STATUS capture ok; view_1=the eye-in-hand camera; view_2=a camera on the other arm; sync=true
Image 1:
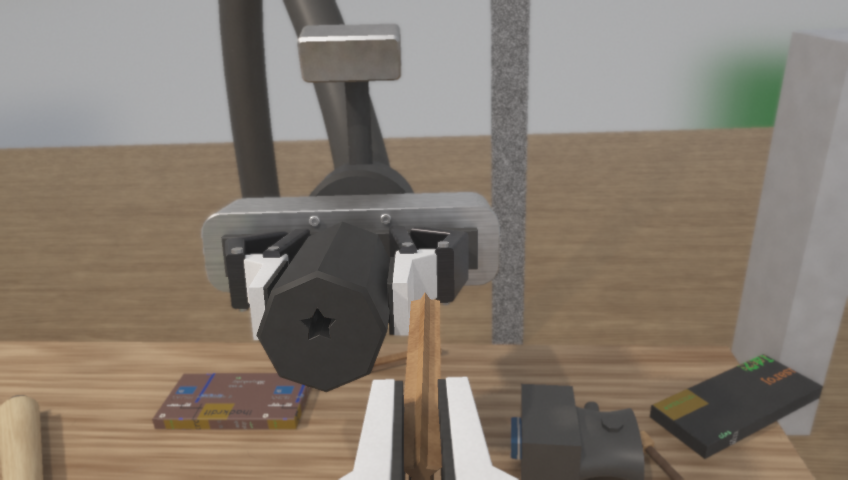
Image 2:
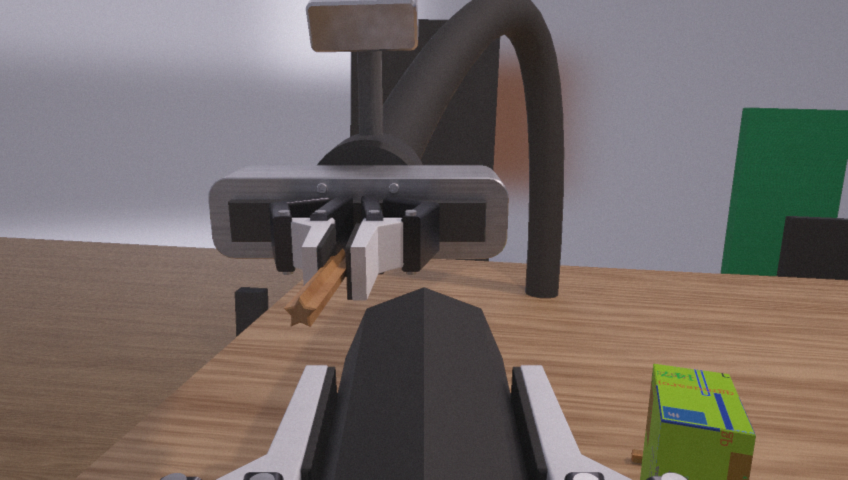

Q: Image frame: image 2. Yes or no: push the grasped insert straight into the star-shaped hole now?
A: No. Swing the grasped insert's tail end 5 degrees left and 10 degrees closer to the camera, pivoting on its leading end. Move the grasped insert 35 mm right. Then slide it straight in.
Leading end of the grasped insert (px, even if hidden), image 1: (425,304)
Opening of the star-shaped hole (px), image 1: (318,325)
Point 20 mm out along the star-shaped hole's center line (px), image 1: (308,352)
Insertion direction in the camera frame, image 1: [-0.02, -0.25, 0.97]
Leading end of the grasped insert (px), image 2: (299,314)
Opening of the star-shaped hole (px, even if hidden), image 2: (426,344)
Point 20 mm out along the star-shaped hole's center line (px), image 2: (426,308)
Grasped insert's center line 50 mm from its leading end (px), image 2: (334,270)
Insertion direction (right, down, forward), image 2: [0.00, 0.37, -0.93]
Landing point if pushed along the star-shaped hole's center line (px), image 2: (297,320)
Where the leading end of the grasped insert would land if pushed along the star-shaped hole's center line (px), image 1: (425,300)
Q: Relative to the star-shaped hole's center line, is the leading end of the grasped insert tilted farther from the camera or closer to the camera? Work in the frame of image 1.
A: Closer
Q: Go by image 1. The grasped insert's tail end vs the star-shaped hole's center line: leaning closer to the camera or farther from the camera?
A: Farther
